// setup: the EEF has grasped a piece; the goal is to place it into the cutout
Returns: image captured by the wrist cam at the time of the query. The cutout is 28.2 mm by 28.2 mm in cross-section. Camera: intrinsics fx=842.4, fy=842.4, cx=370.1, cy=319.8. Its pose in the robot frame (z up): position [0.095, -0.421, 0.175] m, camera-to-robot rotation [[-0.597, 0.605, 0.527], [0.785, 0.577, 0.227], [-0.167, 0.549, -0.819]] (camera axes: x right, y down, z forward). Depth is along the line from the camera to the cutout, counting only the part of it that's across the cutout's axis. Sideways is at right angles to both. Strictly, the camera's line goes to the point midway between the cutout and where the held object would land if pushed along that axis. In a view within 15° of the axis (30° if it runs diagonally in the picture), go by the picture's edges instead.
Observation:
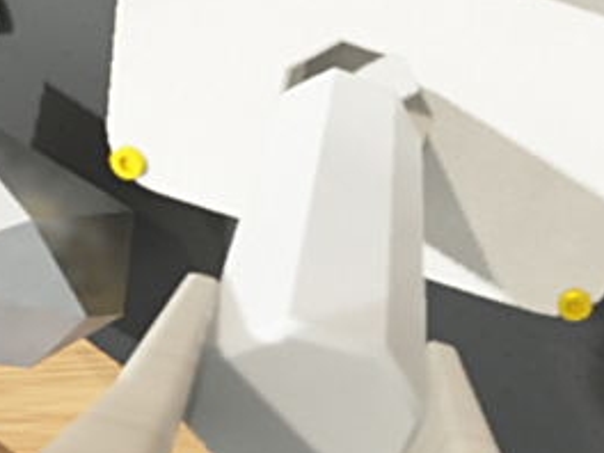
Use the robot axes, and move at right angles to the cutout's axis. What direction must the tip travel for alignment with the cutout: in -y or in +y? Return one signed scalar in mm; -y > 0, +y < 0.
0

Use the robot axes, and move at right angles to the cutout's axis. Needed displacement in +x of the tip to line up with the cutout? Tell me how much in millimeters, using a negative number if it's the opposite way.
0

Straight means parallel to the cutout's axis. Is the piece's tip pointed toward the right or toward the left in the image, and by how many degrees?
Toward the left, 8°

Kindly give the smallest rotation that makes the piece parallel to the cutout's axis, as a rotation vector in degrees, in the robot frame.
[8, 2, 0]

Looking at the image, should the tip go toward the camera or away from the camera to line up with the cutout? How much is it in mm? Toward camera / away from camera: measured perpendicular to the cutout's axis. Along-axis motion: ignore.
0 mm
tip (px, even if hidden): (343, 142)
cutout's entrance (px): (352, 122)
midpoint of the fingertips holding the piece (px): (312, 347)
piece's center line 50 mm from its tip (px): (319, 304)
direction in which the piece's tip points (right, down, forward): [0.04, -0.60, 0.80]
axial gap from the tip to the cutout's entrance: 10 mm
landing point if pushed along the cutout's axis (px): (353, 122)
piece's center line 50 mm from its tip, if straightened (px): (270, 283)
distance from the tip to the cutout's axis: 0 mm
